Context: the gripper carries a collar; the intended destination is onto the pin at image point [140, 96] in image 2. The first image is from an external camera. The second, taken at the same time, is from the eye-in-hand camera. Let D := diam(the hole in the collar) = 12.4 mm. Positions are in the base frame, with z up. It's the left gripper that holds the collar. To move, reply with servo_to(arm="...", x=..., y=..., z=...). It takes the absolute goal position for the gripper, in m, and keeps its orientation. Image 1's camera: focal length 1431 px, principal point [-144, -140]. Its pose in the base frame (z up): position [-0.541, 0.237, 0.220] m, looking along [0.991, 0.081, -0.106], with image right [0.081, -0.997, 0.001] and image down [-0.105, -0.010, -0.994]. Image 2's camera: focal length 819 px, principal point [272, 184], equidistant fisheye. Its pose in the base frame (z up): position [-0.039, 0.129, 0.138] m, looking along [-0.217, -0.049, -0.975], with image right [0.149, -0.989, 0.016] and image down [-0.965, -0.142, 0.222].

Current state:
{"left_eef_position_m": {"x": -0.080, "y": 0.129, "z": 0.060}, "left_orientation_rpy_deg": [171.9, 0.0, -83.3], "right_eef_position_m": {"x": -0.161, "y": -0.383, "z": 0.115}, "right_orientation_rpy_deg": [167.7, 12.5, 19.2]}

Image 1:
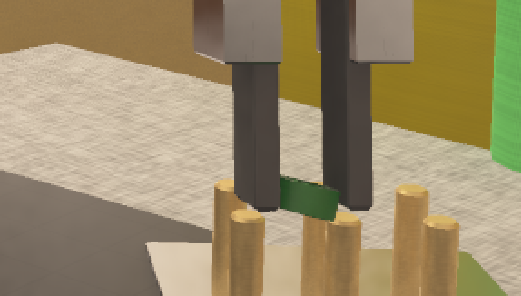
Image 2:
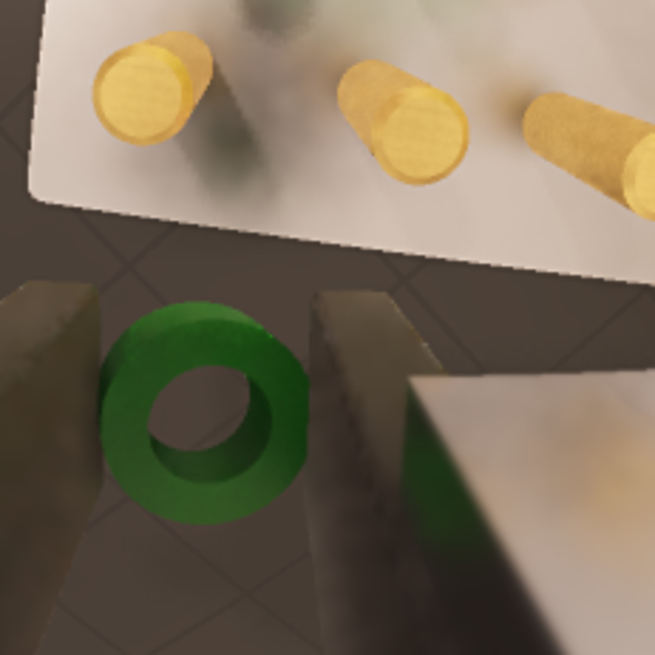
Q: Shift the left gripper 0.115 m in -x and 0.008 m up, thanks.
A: servo_to(arm="left", x=-0.195, y=0.129, z=0.068)
